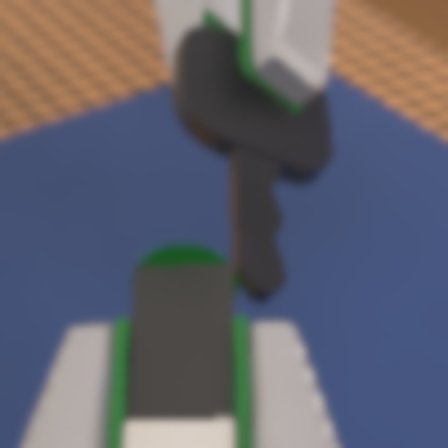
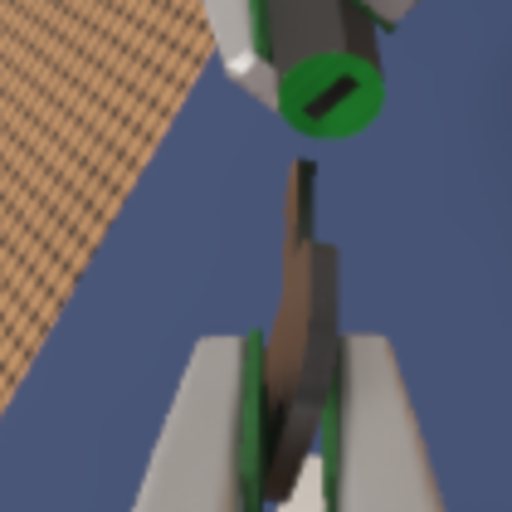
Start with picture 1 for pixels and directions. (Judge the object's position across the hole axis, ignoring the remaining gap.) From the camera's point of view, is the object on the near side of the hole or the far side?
The far side.
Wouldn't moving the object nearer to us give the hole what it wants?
Yes
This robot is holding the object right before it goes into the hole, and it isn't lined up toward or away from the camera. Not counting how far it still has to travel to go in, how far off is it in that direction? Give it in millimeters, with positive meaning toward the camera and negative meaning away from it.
-3.6 mm
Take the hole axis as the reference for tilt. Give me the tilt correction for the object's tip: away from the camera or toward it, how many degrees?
Toward the camera, 7°
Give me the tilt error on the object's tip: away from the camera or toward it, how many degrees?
Away from the camera, 7°
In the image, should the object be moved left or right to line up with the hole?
Left
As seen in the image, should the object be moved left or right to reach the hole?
Left
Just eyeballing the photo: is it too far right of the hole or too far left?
It's too far right.
